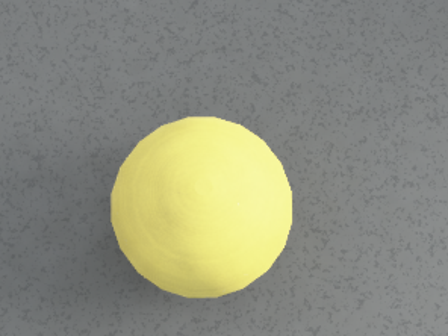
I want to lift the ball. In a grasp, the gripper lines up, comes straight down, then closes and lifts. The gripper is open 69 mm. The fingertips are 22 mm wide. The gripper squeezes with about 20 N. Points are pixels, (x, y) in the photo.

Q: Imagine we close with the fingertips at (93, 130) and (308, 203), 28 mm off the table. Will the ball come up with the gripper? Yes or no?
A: Yes
